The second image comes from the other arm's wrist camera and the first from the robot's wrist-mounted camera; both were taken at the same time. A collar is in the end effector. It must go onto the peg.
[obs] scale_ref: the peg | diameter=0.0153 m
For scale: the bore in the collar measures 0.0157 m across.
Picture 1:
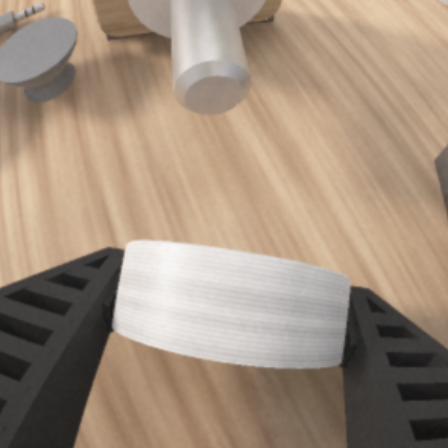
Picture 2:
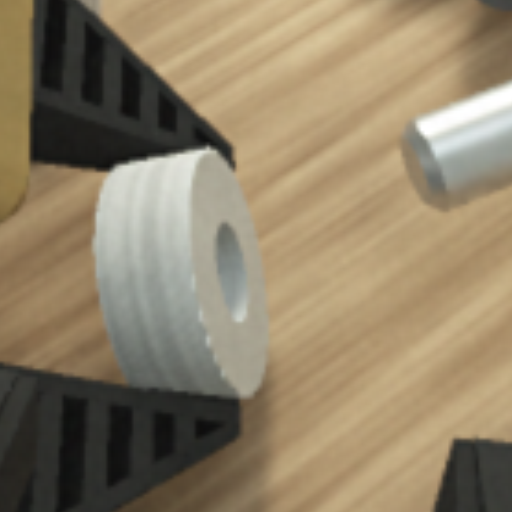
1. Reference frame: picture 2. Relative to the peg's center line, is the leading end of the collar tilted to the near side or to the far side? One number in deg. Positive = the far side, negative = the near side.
-18
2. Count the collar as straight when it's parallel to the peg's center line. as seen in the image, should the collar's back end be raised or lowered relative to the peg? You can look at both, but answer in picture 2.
it should be lowered.
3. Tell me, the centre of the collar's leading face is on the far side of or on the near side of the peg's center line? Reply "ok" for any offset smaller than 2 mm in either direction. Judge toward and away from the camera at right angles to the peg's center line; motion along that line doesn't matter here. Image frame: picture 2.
far side
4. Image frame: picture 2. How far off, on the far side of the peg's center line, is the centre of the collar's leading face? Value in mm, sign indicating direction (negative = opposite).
7.5
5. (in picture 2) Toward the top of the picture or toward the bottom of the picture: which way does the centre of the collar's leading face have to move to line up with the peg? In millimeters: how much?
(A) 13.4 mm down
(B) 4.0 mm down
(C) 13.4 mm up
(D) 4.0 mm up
D
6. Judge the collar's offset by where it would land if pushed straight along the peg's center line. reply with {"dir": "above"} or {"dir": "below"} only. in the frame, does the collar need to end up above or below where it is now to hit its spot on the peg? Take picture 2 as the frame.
{"dir": "above"}
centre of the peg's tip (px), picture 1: (213,96)
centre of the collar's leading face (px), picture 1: (238,267)
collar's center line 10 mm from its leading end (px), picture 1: (229,324)
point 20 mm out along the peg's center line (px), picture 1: (228,189)
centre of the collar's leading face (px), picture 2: (232,271)
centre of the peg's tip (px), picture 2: (414,171)
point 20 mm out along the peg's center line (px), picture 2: (292,219)
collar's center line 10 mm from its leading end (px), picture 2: (170,282)
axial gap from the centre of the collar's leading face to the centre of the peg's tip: 30.8 mm
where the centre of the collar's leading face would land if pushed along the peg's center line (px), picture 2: (415,198)
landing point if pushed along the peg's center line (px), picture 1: (213,123)
